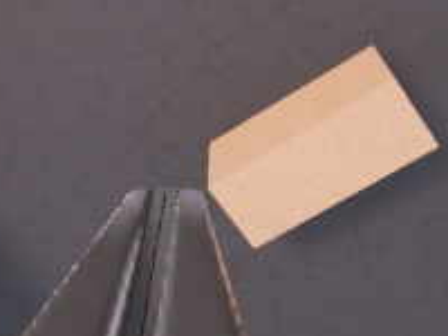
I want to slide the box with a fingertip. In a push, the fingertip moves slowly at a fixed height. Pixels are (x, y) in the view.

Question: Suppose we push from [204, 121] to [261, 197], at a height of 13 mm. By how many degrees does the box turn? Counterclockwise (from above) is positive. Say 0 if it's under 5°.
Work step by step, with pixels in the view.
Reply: In the view, it goes mostly down.
The center of mass is at [314, 144]. Projected to the push's height, it's at [312, 137].
The push's line passes left of the center of mass.
Pushing down, left of the center of mass, turns it counterclockwise.
Answer: 37
